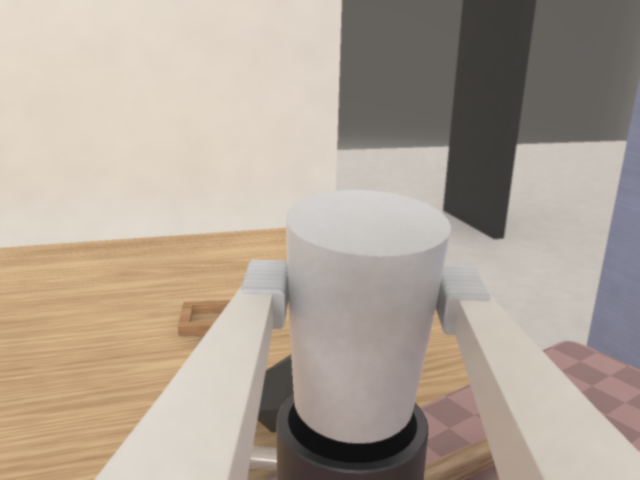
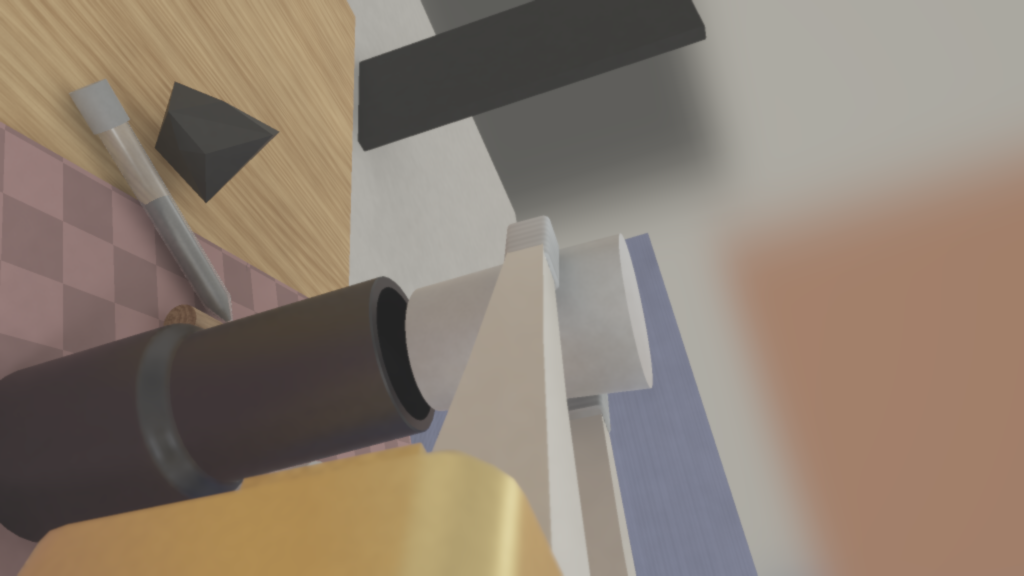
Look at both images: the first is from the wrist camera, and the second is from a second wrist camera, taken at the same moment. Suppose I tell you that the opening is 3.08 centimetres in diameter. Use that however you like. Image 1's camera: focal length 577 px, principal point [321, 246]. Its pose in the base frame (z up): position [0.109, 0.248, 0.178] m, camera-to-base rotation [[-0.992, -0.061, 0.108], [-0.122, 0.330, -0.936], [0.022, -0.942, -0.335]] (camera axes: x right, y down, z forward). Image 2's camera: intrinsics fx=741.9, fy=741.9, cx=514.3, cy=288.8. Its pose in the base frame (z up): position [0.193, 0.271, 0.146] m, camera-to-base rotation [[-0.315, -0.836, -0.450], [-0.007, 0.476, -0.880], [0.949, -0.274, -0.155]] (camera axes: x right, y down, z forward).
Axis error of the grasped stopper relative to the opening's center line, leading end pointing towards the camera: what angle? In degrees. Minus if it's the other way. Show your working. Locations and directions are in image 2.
Leading end at [432, 348]
30 mm back along its center line: [563, 323]
If it were straight, that would be at [562, 312]
The difference has a component of 1.2 px towards the camera
At about 0.49 px/mm, that's 1.2 / 0.49 = 2.4 mm
Its back end leans asin(2.4 / 30) = 5° that way, so its leading end points away from the camera
=> -5
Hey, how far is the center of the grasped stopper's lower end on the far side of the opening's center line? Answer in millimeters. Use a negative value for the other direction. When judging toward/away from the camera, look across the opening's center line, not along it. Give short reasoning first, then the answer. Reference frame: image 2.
Image 2: leading end at [432, 348], opening at [406, 352]
Image 1: leading end at [353, 398], opening at [352, 418]
Let g be the gap along the axis, d the offset away from image 2's camera, and s the offset downward in image 2
s ≈ 0.7 mm
In image 2 it looks 5.7 mm out along the axis: 0.95 g + 0.31 d = 5.7
In image 1 it looks 0.1 mm across the axis (right is positive): 0.53 d + 0.85 s = 0.1
Solving: g = 6.3 mm, d = -0.9 mm
=> -0.9
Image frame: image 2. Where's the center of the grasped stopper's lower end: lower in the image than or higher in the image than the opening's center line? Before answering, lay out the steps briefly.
Leading end at [432, 348], opening at [406, 352]
Gap along the axis ≈ 6.3 mm
Pushed straight in, it lands at [405, 356]
Its miss has a component of 3.2 px down in the image
Scale that way ≈ 4.49 px/mm
Offset = 3.2 / 4.49 = 0.7 mm
=> lower
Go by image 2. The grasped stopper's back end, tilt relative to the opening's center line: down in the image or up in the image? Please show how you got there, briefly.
Leading end at [432, 348]
30 mm back along its center line: [563, 323]
If it were straight, that would be at [562, 312]
The difference has a component of 11.3 px down in the image
At about 4.7 px/mm, that's 11.3 / 4.7 = 2.4 mm
Its back end leans asin(2.4 / 30) = 5° that way, so its leading end points up in the image
=> down
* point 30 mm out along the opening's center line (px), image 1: [357, 304]
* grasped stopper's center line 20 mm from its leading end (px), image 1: [359, 327]
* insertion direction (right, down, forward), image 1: [-0.02, 0.94, 0.34]
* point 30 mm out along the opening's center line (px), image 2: [533, 316]
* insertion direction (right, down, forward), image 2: [-0.95, 0.27, 0.16]
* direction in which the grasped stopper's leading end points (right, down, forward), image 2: [-0.95, 0.19, 0.24]
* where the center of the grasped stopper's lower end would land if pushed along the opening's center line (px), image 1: [352, 421]
